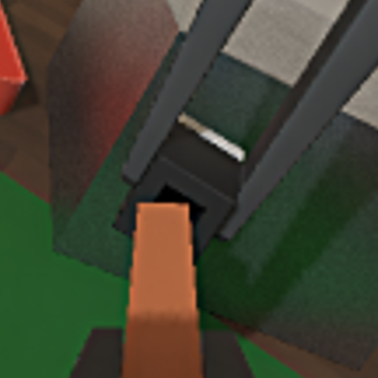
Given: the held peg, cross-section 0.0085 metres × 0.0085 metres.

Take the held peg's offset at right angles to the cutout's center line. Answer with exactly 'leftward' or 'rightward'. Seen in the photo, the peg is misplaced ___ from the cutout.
leftward
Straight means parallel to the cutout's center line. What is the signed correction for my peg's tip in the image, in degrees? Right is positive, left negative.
6°
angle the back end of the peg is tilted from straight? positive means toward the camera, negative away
+4°
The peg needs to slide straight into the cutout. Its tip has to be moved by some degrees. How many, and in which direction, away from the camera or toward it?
4 degrees, toward the camera.
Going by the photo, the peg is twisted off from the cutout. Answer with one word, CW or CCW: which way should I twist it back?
CW
